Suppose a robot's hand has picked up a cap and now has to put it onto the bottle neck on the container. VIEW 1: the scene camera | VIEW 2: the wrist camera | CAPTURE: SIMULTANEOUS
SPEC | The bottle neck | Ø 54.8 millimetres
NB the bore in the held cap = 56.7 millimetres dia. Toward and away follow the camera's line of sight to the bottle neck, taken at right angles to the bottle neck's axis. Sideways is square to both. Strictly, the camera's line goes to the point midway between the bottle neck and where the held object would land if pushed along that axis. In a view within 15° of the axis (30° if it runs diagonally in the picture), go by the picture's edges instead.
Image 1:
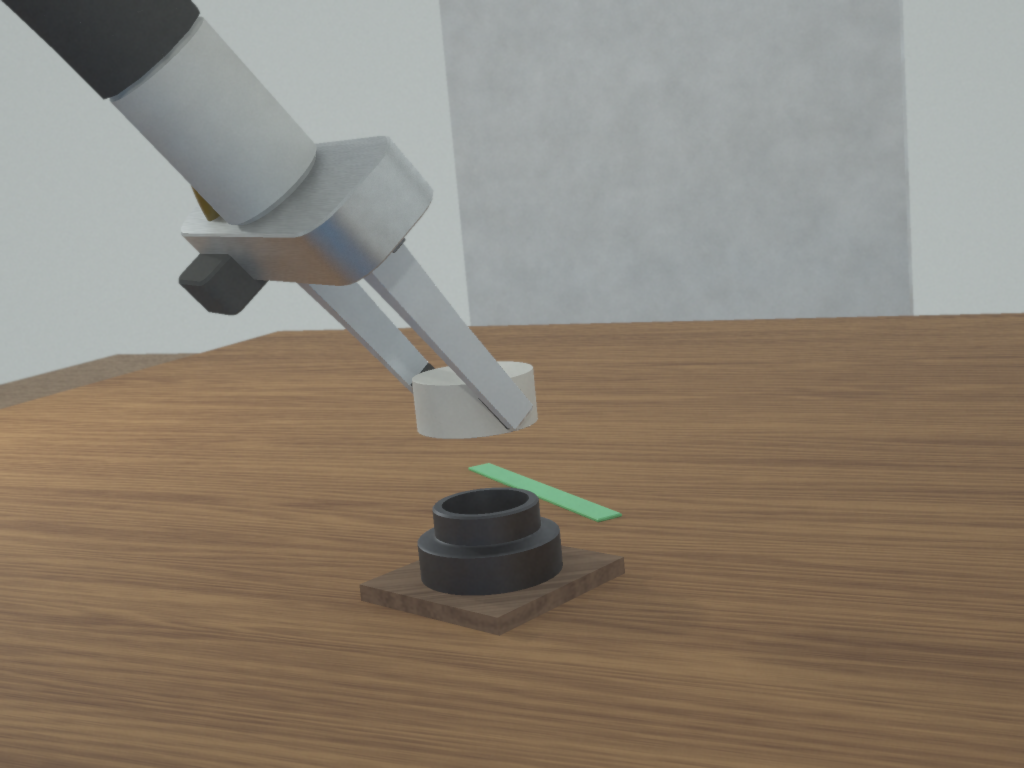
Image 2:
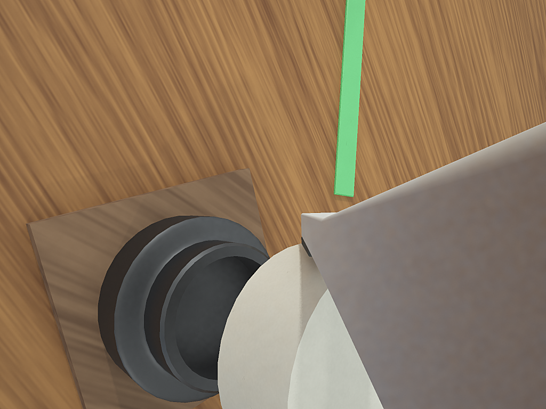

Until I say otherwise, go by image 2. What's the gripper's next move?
It's lined up and straight, so push it straight on.
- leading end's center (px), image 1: (477, 424)
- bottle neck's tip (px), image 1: (485, 501)
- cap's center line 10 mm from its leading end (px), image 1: (475, 405)
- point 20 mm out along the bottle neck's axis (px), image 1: (481, 463)
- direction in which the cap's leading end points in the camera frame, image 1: [0.09, 0.98, 0.18]
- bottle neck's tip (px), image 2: (231, 317)
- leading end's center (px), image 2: (307, 346)
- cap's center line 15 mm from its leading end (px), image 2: (346, 362)
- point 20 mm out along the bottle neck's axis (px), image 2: (264, 330)
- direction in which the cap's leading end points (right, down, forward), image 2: [-0.62, 0.00, 0.78]
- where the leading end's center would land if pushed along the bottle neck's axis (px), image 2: (231, 317)
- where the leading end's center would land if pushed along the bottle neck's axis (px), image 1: (485, 501)
